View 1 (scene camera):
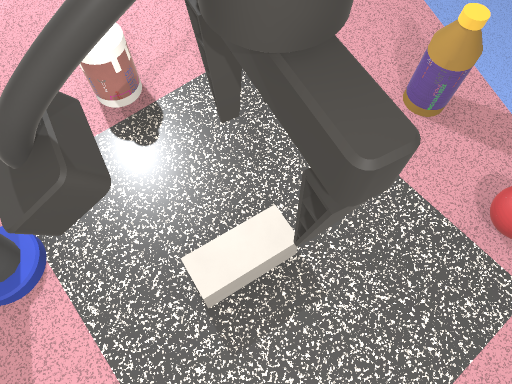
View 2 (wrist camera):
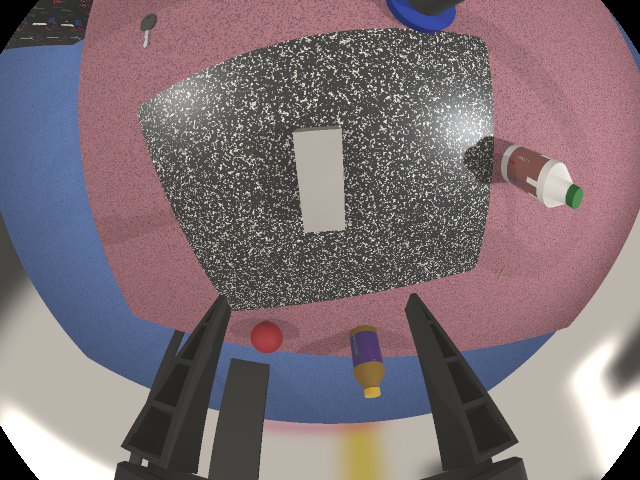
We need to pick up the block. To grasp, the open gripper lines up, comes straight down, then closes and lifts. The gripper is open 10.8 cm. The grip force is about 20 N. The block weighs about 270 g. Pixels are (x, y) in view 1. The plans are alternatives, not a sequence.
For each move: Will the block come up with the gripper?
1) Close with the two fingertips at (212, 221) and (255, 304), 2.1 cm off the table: Yes
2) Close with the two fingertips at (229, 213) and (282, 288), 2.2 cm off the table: Yes
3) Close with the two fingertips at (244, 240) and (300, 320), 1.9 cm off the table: No
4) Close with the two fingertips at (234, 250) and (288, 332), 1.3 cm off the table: No
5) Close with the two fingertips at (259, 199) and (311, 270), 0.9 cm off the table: Yes
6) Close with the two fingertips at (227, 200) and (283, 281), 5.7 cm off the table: No
